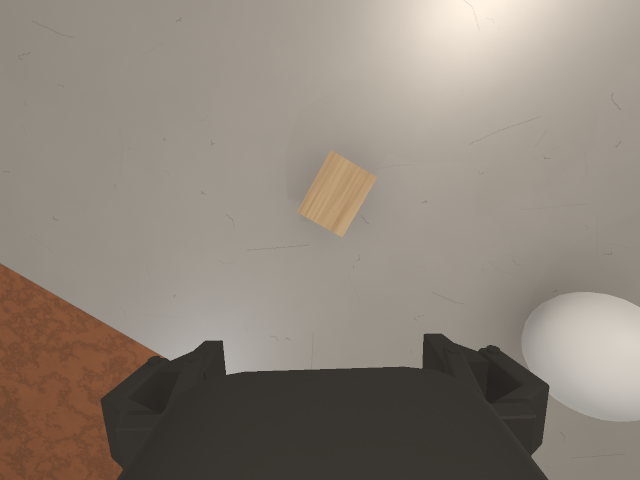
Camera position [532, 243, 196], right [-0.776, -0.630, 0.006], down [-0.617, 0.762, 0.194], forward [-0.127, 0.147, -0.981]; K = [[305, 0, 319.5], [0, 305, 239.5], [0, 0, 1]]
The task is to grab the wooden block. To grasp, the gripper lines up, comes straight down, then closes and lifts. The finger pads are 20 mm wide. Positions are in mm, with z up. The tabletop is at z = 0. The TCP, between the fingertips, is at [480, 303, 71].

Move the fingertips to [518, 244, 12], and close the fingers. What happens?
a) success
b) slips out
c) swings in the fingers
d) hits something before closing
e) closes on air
a

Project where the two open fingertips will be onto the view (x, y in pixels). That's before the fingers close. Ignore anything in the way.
[260, 197] and [409, 192]

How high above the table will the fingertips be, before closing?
12 mm
